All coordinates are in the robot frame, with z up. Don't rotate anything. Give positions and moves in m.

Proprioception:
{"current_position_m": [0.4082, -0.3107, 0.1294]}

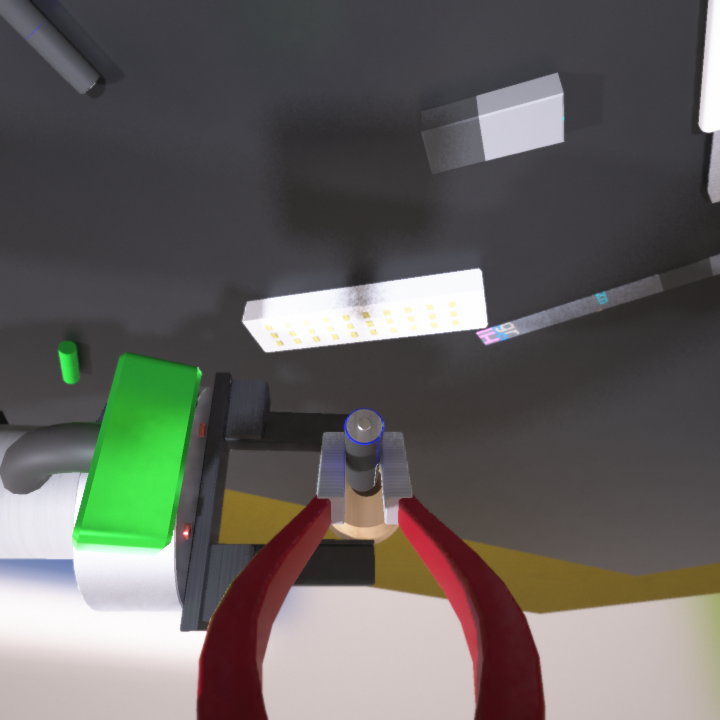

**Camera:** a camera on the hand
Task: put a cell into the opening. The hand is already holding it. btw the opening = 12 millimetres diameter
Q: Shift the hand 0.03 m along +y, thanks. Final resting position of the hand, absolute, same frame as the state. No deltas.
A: [0.4082, -0.2807, 0.1294]
